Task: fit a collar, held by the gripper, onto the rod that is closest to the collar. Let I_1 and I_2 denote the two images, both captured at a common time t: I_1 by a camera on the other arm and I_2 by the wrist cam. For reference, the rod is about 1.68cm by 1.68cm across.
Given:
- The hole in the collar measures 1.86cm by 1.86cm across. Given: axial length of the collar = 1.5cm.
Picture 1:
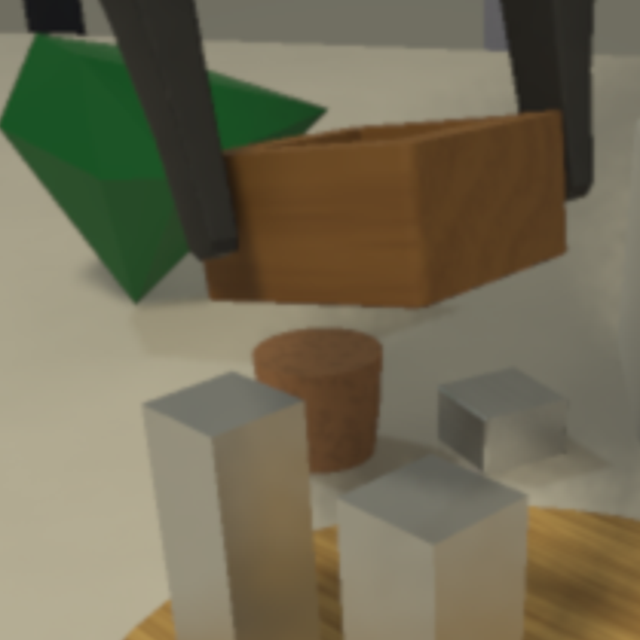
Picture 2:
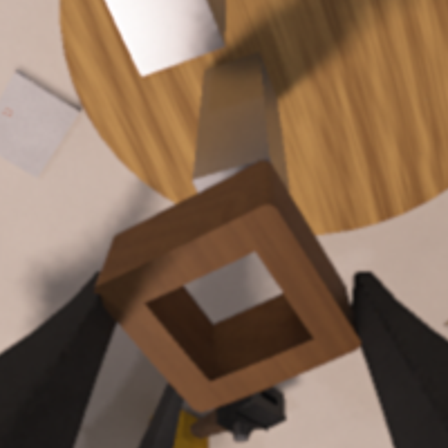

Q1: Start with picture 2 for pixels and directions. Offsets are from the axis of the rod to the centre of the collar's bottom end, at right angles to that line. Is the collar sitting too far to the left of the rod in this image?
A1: Yes
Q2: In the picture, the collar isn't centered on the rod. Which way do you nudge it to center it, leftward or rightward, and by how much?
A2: Rightward, 2.4 mm
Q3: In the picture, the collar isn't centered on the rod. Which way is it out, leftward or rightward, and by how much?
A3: Leftward, 2.4 mm
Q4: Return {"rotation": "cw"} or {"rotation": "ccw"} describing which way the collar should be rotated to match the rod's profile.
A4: {"rotation": "cw"}
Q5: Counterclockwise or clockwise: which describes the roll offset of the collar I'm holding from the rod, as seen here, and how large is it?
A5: Counterclockwise, 10°.
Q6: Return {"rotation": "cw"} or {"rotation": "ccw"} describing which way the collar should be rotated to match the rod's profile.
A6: {"rotation": "cw"}
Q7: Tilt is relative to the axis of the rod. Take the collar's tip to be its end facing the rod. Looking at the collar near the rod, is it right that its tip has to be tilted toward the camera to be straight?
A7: Yes
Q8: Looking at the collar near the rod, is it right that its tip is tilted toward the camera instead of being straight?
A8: No
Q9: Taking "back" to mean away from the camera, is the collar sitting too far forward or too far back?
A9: too far forward
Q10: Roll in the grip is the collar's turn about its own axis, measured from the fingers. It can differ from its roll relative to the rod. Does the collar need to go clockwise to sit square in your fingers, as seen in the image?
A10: Yes
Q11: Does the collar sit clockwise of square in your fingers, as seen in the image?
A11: No
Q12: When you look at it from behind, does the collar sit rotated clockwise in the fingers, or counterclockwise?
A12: counterclockwise
